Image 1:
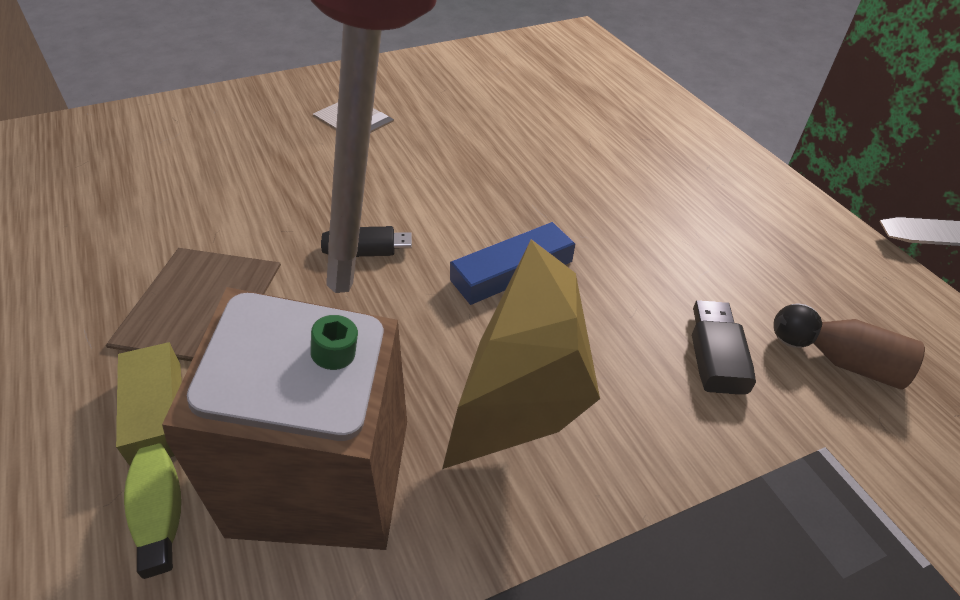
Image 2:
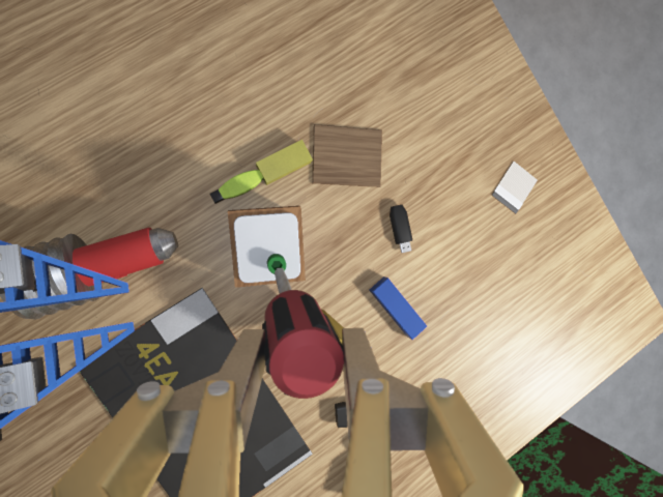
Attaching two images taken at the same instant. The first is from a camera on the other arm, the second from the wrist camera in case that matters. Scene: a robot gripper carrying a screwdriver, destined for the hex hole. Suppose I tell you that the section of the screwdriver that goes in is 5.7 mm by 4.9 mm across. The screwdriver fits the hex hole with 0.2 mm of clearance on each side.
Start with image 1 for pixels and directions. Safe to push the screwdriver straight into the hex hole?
No. Roll the screwdriver 7 degrees counterclockwise, as seen from its rear end. Then slide it straight in.
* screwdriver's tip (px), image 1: (339, 285)
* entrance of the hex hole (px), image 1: (334, 331)
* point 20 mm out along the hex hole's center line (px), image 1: (340, 269)
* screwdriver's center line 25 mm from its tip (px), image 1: (348, 191)
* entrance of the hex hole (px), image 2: (277, 265)
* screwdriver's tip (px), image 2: (279, 272)
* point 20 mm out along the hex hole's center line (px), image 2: (279, 275)
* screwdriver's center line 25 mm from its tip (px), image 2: (283, 286)
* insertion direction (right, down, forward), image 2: [-0.18, -0.20, 0.96]
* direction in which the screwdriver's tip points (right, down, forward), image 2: [-0.18, -0.20, 0.96]
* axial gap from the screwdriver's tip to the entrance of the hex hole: 15.0 mm
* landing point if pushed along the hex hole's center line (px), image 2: (277, 265)
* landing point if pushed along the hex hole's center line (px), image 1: (335, 330)
